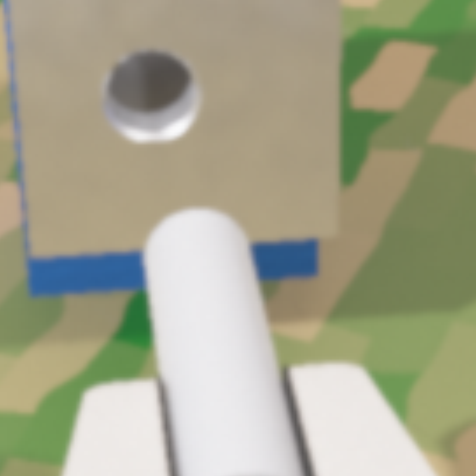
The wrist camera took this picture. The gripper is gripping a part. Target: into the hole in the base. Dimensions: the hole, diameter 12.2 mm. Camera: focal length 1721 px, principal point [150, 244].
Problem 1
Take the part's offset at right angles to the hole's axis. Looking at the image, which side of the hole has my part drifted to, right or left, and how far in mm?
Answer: Right, 2.2 mm
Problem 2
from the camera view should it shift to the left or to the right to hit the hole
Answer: to the left
